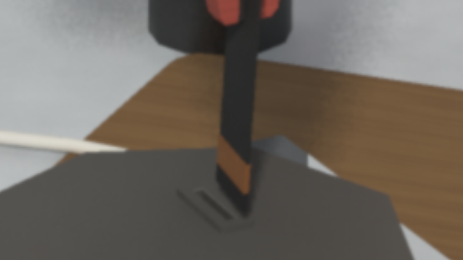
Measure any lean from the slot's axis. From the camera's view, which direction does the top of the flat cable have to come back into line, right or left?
Left
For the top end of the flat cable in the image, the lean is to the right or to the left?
right
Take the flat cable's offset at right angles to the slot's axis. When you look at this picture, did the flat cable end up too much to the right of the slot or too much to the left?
right
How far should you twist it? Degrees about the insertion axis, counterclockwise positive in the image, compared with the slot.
+5
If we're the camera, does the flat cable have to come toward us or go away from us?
away from us
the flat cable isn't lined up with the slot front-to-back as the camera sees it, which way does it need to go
back, away from the camera
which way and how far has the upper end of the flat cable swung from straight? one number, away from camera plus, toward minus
-3°
